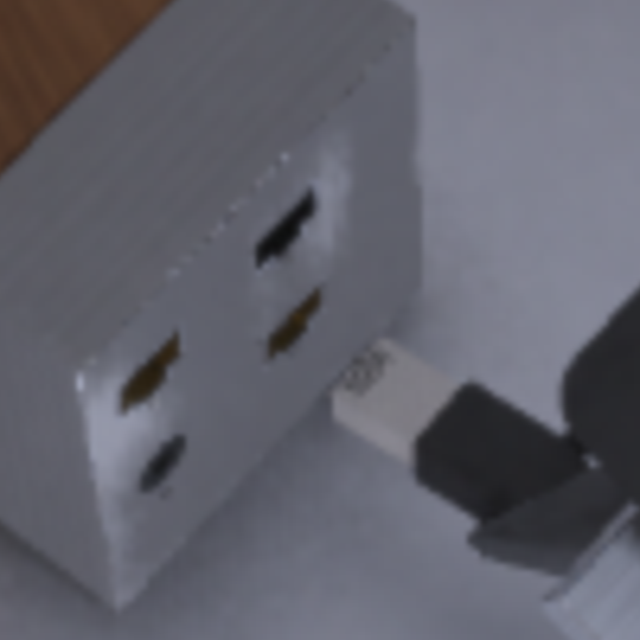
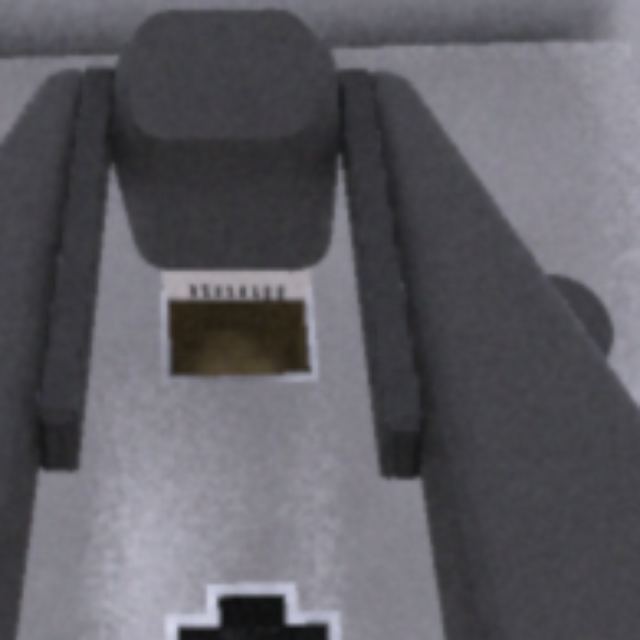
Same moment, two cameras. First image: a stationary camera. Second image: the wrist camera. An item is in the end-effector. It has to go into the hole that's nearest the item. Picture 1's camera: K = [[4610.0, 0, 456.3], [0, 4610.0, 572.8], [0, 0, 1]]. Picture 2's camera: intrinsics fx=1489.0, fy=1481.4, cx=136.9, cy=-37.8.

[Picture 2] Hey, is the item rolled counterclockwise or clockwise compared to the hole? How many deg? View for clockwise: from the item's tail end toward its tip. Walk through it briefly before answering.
Across its tip, its midline runs from (167, 260) to (307, 260)
Matched to the hole, that would run from (167, 263) to (307, 257)
So it's rolled about 2° clockwise
Answer: 2° clockwise

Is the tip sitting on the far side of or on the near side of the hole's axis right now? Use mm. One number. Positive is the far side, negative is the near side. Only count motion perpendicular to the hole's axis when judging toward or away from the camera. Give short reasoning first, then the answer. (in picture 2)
Picture 2: tip at (237, 260), hole at (238, 334)
Picture 1: tip at (356, 376), hole at (293, 323)
Let g be the gap along the axis, d the offset away from picture 2's camera, and s the offset to the right in picture 2
s ≈ -0.3 mm
In picture 2 it looks 6.1 mm out along the axis: 0.33 g + 0.94 d = 6.1
In picture 1 it looks 11.3 mm out along the axis: 0.95 g + 0.29 d - 0.14 s = 11.3
Solving: g = 11.1 mm, d = 2.6 mm
Answer: 2.6

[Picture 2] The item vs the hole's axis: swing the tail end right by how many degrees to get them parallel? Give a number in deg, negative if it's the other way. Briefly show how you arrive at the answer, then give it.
Tip at (237, 260)
30 mm back along its center line: (225, 121)
If it were straight, that would be at (243, 87)
The difference has a component of 16.4 px left
At about 15.19 px/mm, that's 16.4 / 15.19 = 1.1 mm
Its tail end leans asin(1.1 / 30) = 2° that way, so its tip points right
Answer: 2

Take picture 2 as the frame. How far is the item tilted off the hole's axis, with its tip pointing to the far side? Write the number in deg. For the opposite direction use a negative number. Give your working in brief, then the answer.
Tip at (237, 260)
30 mm back along its center line: (225, 121)
If it were straight, that would be at (243, 87)
The difference has a component of 33.9 px to the near side
At about 13.36 px/mm, that's 33.9 / 13.36 = 2.5 mm
Its tail end leans asin(2.5 / 30) = 5° that way, so its tip points to the far side
Answer: 5
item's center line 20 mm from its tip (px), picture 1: (471, 447)
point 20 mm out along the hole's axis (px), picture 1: (404, 404)
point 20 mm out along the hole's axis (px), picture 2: (242, 246)
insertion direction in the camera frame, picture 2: [0.04, 0.55, 0.83]
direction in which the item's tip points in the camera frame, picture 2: [0.08, 0.48, 0.87]
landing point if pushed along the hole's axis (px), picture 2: (235, 307)
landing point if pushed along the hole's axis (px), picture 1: (294, 331)
